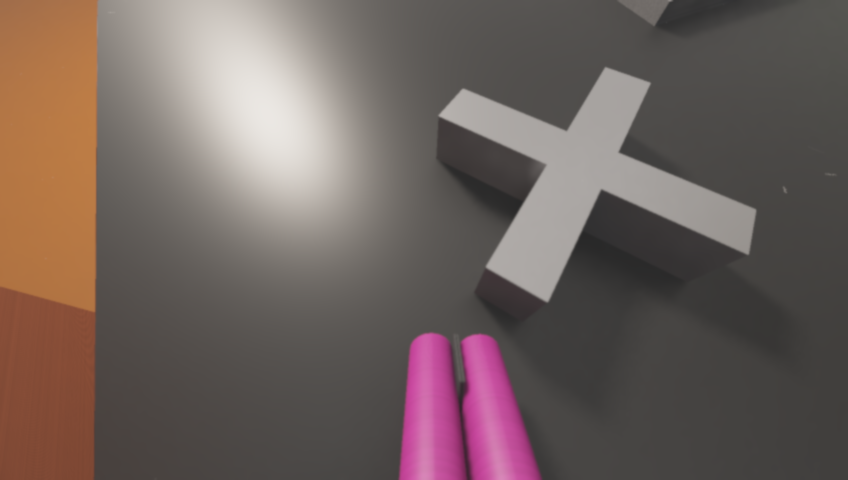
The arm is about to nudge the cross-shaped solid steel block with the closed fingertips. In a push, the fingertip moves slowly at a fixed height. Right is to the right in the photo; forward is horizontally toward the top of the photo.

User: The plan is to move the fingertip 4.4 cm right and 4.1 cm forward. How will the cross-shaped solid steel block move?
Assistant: It slides, and turns counterclockwise by about 15° (seen from above).

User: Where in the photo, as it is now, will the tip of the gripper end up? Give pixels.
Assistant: [563, 248]

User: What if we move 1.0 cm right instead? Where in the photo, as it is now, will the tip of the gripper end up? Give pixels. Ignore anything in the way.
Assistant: [486, 362]

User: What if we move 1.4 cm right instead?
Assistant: [496, 361]
